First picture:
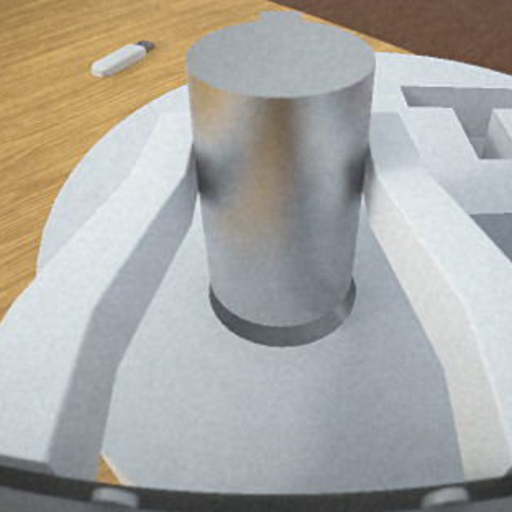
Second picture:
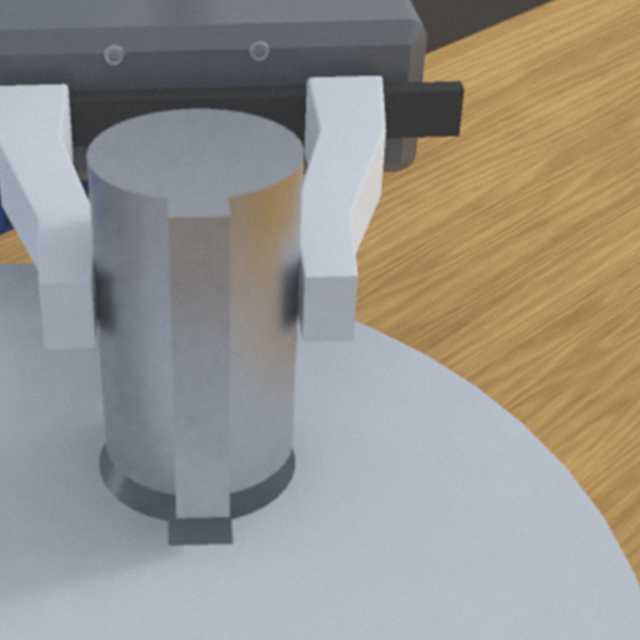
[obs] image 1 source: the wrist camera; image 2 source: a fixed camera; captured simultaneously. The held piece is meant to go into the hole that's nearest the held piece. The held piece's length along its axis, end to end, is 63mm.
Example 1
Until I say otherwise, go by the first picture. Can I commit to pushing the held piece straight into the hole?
Yes. It's lined up and straight, so slide it straight in.
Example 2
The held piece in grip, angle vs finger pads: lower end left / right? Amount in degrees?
0 degrees
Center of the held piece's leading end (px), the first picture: (280, 270)
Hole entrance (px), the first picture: (282, 287)
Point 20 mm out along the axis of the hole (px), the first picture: (282, 235)
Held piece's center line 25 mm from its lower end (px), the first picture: (280, 198)
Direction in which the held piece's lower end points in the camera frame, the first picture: [0.00, 0.83, 0.56]
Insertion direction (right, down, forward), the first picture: [0.00, 0.83, 0.56]
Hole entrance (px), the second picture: (197, 459)
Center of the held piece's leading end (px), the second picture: (199, 436)
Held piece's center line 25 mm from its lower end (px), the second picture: (197, 332)
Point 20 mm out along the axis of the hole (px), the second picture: (195, 379)
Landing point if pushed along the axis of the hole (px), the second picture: (199, 461)
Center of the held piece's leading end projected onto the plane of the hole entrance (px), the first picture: (280, 285)
